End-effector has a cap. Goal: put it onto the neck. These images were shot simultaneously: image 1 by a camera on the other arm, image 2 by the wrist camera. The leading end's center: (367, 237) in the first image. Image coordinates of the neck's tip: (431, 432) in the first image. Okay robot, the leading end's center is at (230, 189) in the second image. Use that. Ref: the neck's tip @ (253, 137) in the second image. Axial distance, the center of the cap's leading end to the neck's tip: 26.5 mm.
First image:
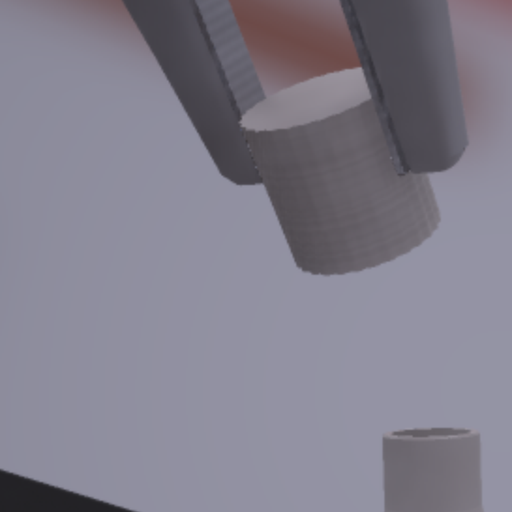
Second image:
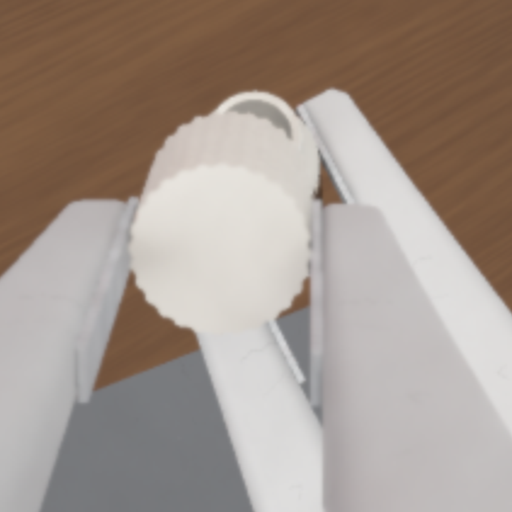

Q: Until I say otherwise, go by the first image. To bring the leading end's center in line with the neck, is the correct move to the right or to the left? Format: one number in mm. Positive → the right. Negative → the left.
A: 7.7
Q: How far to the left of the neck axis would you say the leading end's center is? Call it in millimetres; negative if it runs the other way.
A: 7.7
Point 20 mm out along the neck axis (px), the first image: (427, 289)
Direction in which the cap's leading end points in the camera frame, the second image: [0.00, -0.22, 0.97]
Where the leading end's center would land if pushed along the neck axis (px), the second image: (245, 226)
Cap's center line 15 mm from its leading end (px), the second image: (222, 237)
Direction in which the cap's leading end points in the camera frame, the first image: [0.25, 0.81, 0.52]
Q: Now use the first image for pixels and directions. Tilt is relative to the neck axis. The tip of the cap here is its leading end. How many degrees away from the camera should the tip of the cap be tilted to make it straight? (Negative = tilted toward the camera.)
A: -27.5°
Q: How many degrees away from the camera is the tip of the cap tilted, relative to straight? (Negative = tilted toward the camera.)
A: 27.5°
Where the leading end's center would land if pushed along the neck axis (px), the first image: (374, 442)
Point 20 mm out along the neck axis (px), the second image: (243, 101)
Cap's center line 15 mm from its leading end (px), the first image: (328, 127)
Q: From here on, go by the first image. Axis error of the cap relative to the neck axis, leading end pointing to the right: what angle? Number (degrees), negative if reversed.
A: 15.9
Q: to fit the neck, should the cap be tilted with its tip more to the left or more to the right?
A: left
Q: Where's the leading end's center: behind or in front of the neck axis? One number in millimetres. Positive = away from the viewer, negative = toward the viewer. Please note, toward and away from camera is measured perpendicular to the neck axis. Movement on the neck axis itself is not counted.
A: -9.9
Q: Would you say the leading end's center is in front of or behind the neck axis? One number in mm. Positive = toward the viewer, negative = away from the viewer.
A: 9.9
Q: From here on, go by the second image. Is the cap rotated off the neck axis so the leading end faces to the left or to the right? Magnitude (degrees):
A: Left, 1.0 deg
